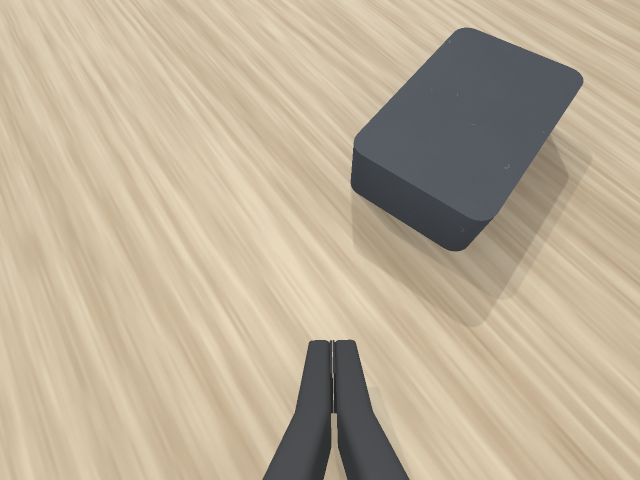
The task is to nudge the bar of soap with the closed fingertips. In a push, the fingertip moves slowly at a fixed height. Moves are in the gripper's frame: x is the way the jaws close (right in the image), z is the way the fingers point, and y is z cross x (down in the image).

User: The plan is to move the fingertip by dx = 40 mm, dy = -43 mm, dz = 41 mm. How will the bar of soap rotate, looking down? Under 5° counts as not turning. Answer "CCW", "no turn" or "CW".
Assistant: no turn
